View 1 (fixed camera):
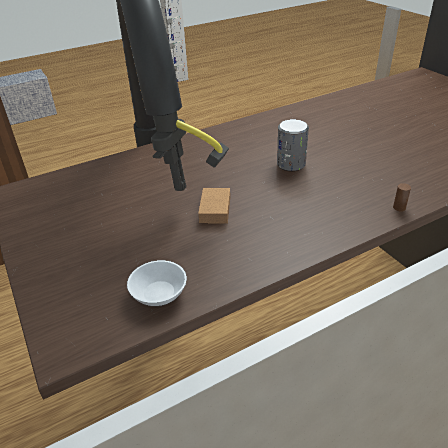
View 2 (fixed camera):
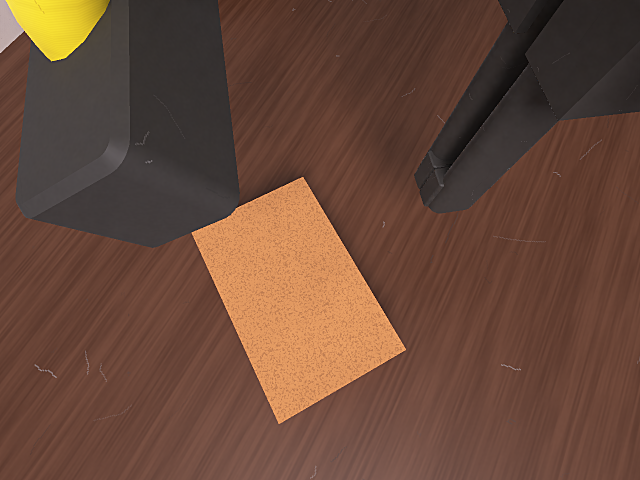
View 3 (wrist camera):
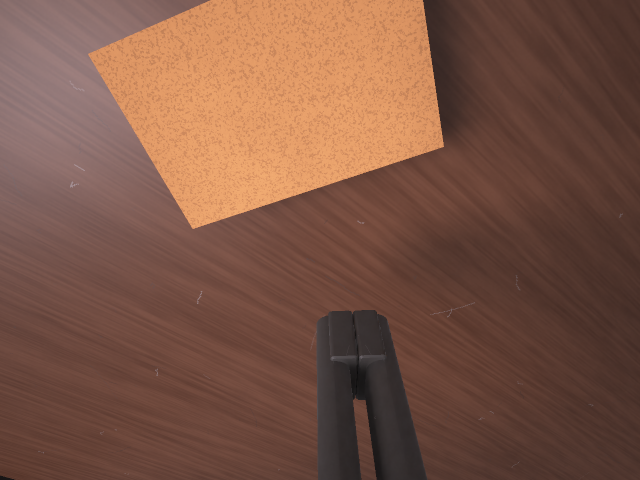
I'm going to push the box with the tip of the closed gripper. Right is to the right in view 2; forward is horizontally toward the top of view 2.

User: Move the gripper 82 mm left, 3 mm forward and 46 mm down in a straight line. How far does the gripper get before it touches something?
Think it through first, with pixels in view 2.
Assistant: Path of the gripper's tip: [443, 187] to [263, 222]
Height above the table: 58 mm to 12 mm
After 63 mm, a finger hits the box at [333, 227].
Answer: About 63 mm
